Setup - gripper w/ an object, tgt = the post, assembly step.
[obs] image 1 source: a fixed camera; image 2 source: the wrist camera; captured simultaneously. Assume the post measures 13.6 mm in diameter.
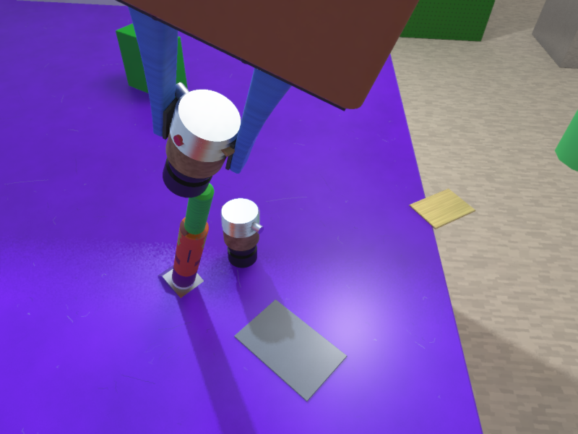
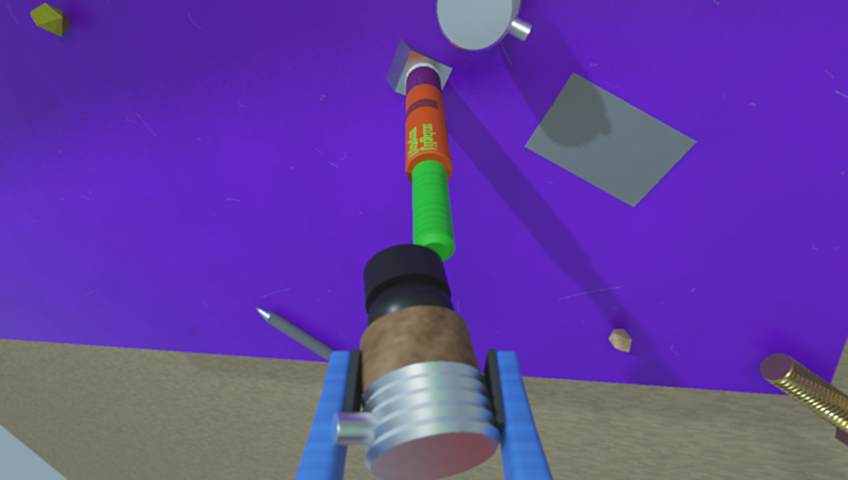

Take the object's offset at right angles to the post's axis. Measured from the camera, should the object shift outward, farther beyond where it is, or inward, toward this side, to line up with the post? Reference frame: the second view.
Inward
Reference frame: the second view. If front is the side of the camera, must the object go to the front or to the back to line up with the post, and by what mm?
To the front, 2.4 mm.
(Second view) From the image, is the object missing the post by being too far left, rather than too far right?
Yes
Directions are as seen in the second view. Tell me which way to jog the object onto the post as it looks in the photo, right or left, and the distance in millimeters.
Right, 9.9 millimeters
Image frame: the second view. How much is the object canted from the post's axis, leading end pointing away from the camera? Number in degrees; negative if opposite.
-0.7
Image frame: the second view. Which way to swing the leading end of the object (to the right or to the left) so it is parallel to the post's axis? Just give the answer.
right
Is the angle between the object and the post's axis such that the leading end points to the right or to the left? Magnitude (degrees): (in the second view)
left, 7.4 degrees
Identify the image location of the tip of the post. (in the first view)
(202, 188)
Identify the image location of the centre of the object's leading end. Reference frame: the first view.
(185, 177)
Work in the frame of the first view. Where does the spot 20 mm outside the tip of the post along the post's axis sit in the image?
(207, 167)
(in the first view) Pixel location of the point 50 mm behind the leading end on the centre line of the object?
(207, 122)
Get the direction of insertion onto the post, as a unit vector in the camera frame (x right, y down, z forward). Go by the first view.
[-0.27, 0.49, 0.83]
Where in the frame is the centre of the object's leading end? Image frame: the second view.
(403, 272)
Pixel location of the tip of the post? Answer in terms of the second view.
(434, 253)
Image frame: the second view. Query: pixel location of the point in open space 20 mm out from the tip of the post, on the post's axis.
(437, 302)
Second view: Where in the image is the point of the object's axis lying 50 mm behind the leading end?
(430, 433)
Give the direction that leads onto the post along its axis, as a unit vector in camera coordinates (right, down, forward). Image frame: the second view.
[-0.03, -0.69, 0.72]
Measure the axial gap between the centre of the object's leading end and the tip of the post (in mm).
5.6 mm
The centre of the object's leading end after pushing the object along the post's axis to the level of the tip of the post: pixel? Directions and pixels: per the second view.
(403, 259)
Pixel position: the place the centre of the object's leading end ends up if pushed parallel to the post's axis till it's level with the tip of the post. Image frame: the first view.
(185, 183)
